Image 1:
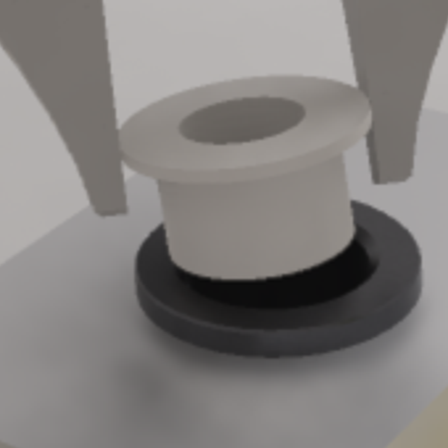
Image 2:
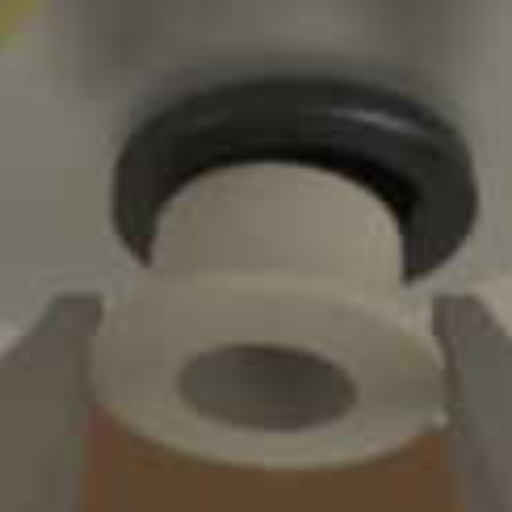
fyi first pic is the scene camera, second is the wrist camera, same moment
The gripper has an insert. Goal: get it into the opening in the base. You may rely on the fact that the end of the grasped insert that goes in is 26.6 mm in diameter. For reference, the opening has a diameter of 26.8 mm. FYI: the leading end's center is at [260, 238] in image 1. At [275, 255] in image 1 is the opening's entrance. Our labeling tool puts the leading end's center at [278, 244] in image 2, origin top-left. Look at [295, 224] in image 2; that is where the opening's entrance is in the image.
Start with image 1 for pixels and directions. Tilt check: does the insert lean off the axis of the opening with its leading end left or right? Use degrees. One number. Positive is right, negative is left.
5

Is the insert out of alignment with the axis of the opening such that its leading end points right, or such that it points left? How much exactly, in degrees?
Right, 5°

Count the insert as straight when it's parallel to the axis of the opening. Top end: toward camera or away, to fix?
toward
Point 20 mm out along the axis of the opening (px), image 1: [267, 130]
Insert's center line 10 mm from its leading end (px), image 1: [250, 173]
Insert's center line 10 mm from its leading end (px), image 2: [272, 321]
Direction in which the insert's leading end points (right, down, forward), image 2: [0.07, -0.79, 0.61]
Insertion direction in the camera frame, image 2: [0.00, -0.85, 0.53]
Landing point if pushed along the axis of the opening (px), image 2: [278, 222]
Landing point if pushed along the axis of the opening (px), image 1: [262, 255]

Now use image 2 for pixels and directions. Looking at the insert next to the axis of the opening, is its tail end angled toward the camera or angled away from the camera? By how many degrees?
Toward, 6°
